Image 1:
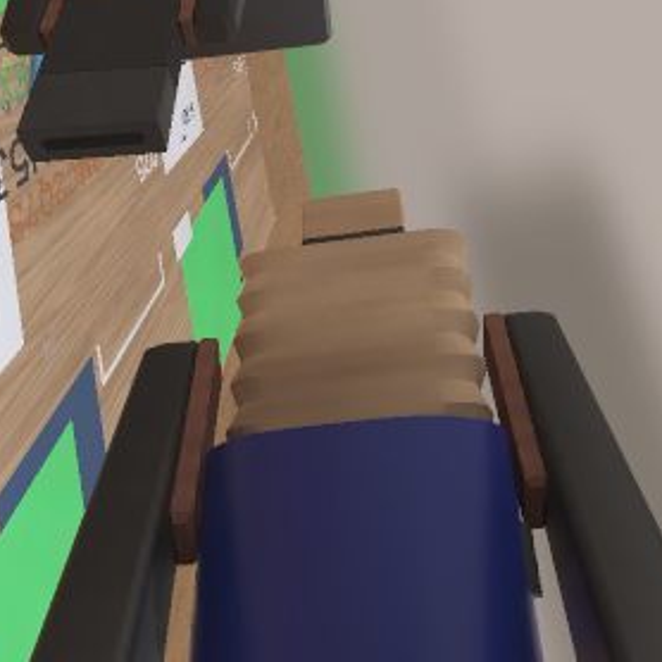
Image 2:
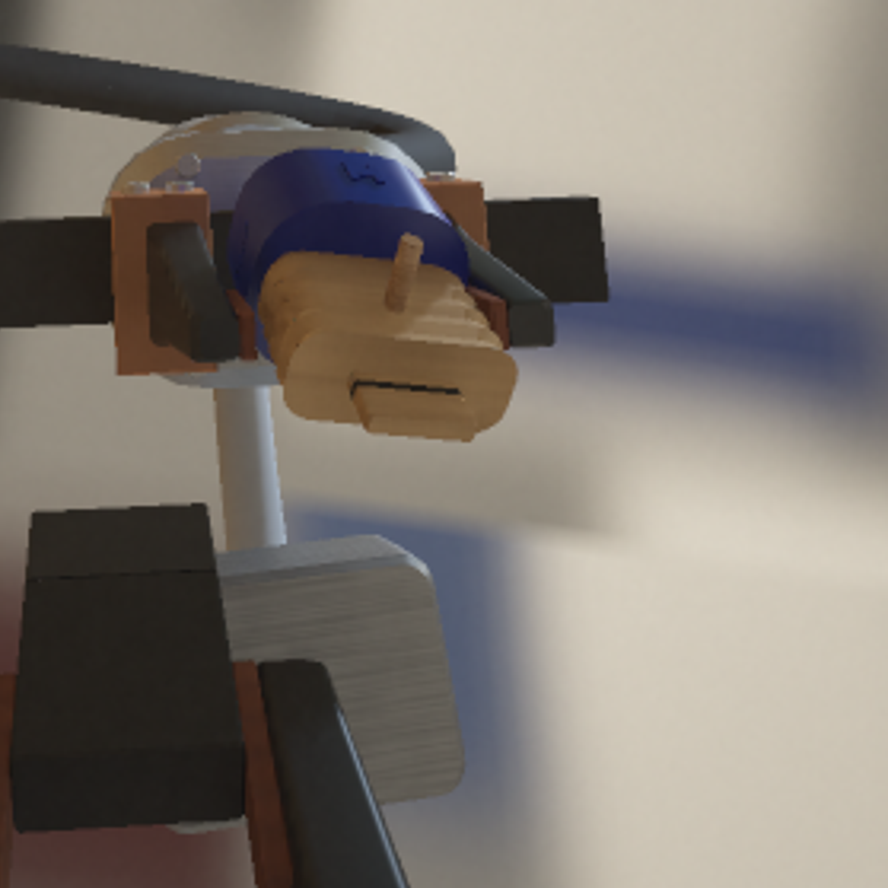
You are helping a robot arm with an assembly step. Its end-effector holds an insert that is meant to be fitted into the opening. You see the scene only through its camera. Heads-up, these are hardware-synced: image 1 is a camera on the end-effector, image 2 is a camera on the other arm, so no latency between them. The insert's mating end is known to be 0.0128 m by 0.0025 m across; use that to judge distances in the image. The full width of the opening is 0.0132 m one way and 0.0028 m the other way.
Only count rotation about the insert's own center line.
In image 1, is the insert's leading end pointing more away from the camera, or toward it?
Away

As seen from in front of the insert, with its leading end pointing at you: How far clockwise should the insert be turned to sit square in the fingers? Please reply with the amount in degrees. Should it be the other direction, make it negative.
-10

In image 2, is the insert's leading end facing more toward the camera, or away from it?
Toward

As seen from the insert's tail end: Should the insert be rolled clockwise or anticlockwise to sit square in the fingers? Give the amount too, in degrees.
Clockwise, 10°
